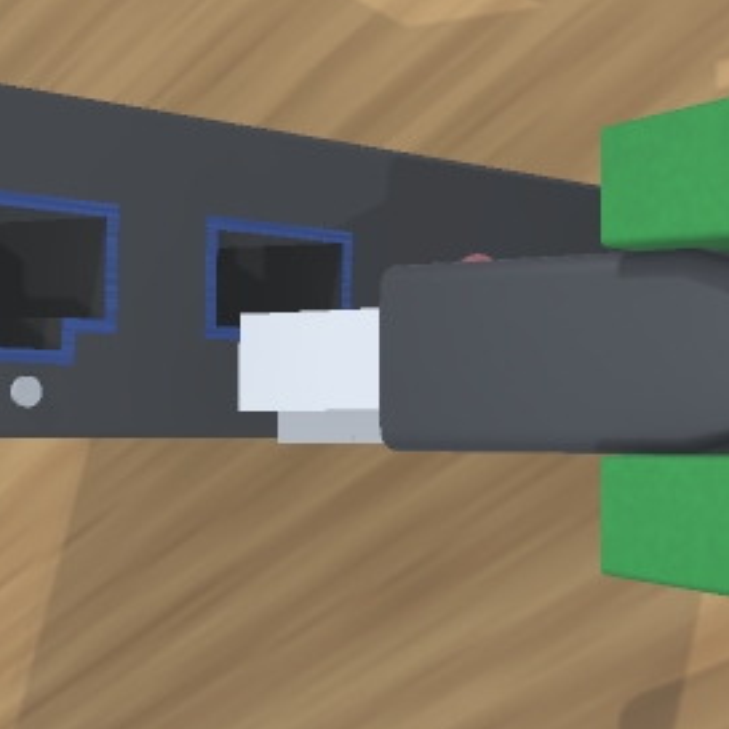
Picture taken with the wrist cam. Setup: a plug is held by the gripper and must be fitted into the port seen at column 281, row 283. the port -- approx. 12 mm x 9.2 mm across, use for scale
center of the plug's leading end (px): (302, 365)
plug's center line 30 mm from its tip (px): (634, 357)
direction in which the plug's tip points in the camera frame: [-0.84, 0.00, 0.54]
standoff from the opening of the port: 7.5 mm
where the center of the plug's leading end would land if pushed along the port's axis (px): (231, 364)
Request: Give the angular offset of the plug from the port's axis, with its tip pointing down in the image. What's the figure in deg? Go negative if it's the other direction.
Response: +1
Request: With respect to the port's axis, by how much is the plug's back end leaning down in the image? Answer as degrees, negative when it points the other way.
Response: -1
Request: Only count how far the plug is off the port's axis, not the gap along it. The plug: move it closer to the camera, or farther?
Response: Farther
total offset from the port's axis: 7.7 mm
